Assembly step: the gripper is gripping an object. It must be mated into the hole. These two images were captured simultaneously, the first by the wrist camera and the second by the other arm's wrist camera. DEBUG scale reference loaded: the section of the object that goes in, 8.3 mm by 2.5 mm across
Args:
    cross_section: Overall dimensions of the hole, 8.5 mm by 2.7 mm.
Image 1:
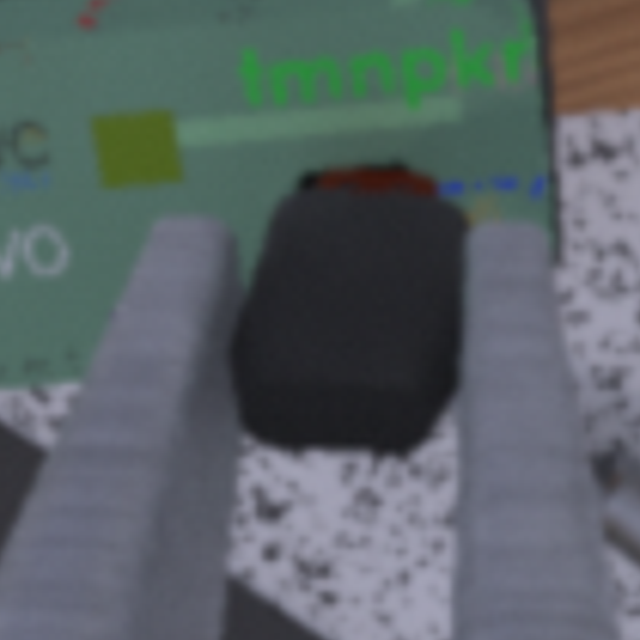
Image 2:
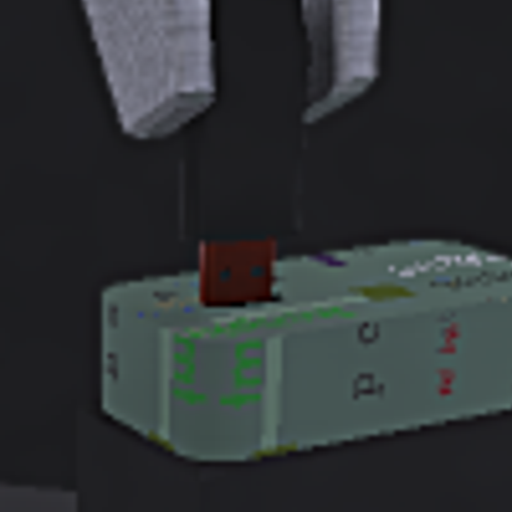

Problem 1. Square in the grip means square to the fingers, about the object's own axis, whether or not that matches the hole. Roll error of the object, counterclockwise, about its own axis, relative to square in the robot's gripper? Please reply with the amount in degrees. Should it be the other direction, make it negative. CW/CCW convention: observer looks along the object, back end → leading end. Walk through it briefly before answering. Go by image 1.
Across its leading end, its midline runs from (320, 181) to (438, 188)
Square in the fingers, that would run from (320, 184) to (438, 186)
So it's rolled about 3° clockwise
=> -3
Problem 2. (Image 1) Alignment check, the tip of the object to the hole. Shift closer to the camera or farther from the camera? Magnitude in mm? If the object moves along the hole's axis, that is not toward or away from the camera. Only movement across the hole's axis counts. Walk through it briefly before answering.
Image 1: leading end at (379, 185), hole at (356, 184)
Image 2: leading end at (235, 301), hole at (249, 301)
Let g be the gap along the axis, d the offset away from image 1's camera, and s the offset to the right in image 1
s ≈ 1.6 mm
In image 1 it looks -0.3 mm out along the axis: 0.39 g + 0.92 d - 0.02 s = -0.3
In image 2 it looks -0.1 mm out along the axis: 0.97 g + 0.25 d - 0.07 s = -0.1
Solving: g = 0.1 mm, d = -0.3 mm
=> Farther, 0.3 mm
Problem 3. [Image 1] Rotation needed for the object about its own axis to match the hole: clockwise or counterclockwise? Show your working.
Across its leading end, its midline runs from (320, 181) to (438, 188)
Matched to the hole, that would run from (321, 190) to (438, 179)
So it's rolled about 9° clockwise
=> Counterclockwise
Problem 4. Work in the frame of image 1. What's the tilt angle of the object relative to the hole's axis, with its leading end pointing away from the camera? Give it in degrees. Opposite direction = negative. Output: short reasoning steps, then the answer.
Leading end at (379, 185)
30 mm back along its center line: (339, 403)
If it were straight, that would be at (339, 403)
The difference has a component of 0.0 px farther from the camera
At about 16.79 px/mm, that's 0.0 / 16.79 = 0.0 mm
Its back end leans asin(0.0 / 30) = 0° that way
=> 0
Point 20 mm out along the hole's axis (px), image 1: (327, 316)
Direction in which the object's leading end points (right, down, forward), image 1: [0.03, -0.27, 0.96]
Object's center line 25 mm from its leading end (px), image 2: (246, 55)
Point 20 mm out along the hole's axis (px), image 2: (258, 107)
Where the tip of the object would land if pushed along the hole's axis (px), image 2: (235, 303)
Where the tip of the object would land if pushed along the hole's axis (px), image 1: (380, 184)
